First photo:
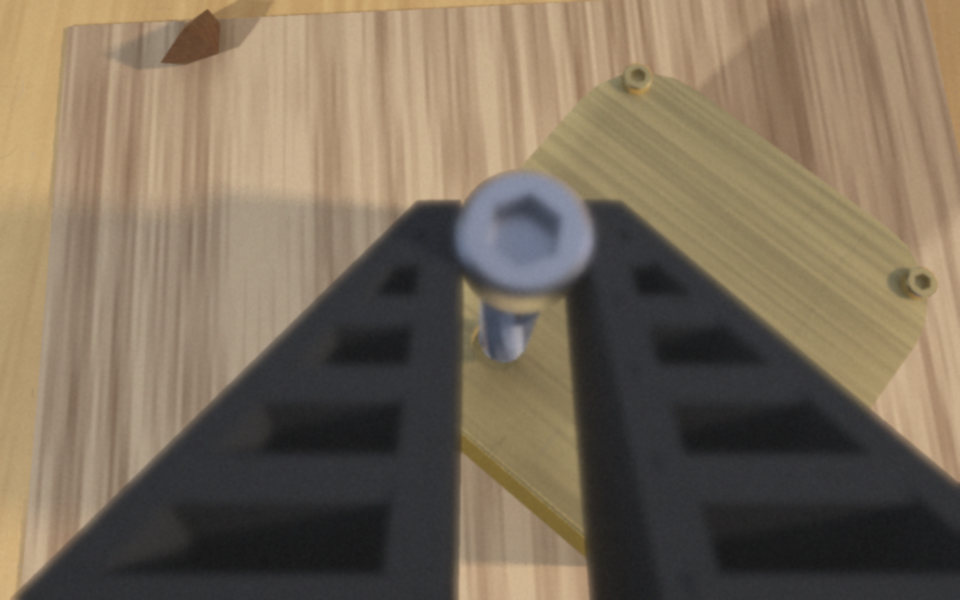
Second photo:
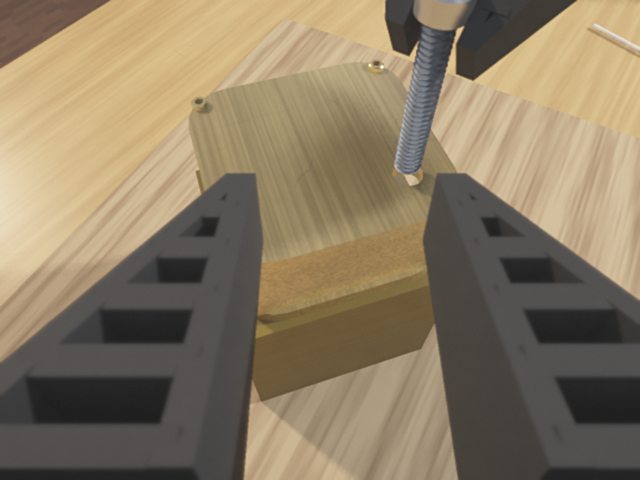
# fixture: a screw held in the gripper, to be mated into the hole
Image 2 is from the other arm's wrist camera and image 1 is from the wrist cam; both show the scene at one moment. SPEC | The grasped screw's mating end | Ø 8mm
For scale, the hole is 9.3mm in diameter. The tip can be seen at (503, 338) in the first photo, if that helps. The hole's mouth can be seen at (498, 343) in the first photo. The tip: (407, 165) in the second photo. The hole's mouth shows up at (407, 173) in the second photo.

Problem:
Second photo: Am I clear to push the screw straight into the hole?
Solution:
No. Move the screw 1 mm right. Then guide it straight in.
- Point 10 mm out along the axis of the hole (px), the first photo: (500, 332)
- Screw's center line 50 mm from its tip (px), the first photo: (521, 247)
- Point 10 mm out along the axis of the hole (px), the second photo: (413, 150)
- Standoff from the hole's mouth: 3 mm
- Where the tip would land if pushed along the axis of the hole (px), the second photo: (405, 173)
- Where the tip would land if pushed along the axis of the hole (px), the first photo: (502, 342)

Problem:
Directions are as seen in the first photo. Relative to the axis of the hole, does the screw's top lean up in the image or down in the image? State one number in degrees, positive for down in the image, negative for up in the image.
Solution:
0
